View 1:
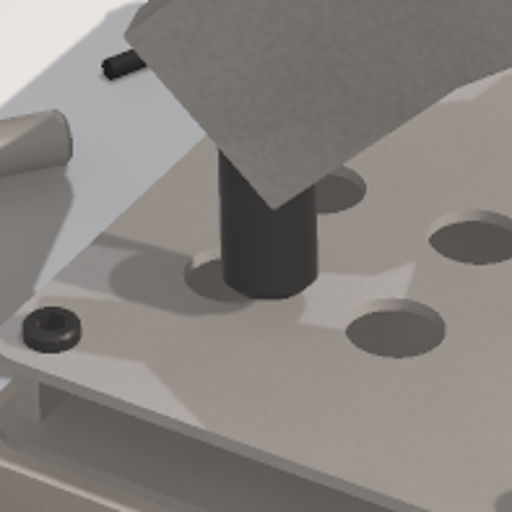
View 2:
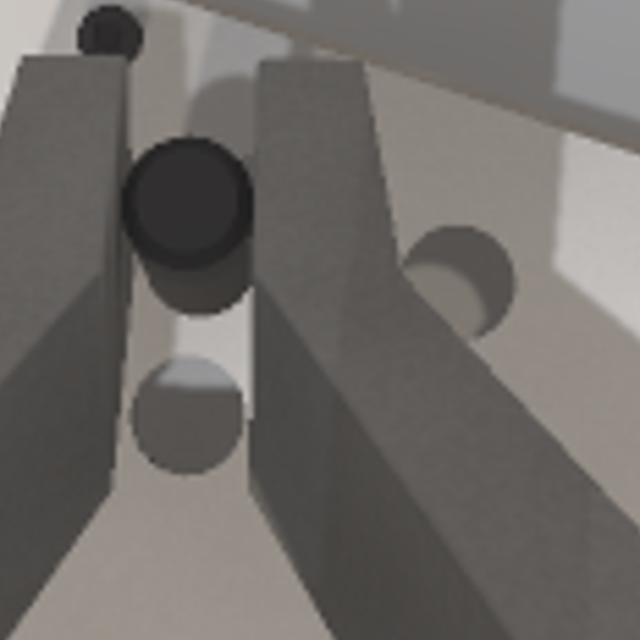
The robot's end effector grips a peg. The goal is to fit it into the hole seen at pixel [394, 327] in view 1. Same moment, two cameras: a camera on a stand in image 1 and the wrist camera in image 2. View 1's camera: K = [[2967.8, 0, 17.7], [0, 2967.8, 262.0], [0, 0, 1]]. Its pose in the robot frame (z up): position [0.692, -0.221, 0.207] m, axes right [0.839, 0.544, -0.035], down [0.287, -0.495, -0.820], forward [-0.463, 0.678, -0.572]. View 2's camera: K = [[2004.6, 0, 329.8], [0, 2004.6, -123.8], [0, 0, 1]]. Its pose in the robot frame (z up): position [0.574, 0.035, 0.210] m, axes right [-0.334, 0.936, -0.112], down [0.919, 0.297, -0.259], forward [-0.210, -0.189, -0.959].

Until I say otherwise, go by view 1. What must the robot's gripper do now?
Swing the peg's tail end 2° right and 9° to the near side, pivoting on its tip. Move the peg 13.0 mm right and 3.2 mm to the near side. Then slide it straight in.
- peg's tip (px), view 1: (269, 284)
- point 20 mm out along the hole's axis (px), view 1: (402, 164)
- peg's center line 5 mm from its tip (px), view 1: (268, 240)
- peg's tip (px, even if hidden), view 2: (201, 262)
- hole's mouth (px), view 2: (187, 415)
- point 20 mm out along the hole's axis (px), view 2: (142, 414)
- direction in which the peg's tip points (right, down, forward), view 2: [-0.03, 0.31, 0.95]
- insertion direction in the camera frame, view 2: [0.11, 0.26, 0.96]
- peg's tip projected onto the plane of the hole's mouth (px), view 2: (206, 265)
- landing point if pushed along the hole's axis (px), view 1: (269, 305)
